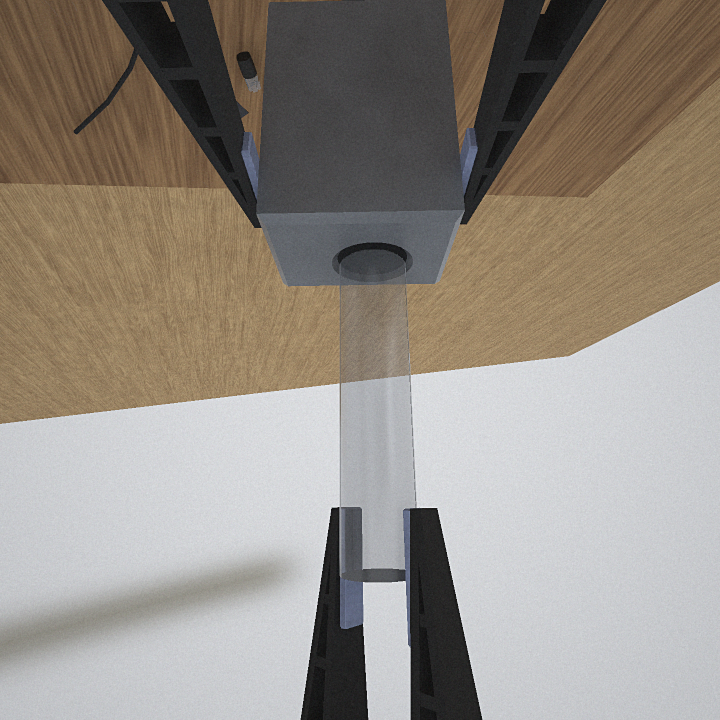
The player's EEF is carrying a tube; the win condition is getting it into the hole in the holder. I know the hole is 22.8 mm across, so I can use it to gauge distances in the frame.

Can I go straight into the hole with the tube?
Yes. It's lined up and straight, so guide it straight in.
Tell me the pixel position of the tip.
(372, 264)
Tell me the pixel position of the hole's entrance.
(372, 263)
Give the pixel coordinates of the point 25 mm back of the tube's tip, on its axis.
(374, 336)
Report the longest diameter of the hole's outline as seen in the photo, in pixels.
70
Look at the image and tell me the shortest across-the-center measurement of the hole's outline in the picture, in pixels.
34
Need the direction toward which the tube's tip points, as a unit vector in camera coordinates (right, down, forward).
[-0.01, -0.96, 0.28]
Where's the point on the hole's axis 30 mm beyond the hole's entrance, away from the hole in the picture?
(374, 351)
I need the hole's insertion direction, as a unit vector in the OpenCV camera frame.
[-0.01, -0.96, 0.28]
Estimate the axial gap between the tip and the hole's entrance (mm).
0.2
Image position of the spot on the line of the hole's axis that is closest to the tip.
(372, 264)
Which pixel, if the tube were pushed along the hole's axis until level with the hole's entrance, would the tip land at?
(372, 263)
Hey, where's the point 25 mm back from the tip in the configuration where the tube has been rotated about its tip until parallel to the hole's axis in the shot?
(374, 336)
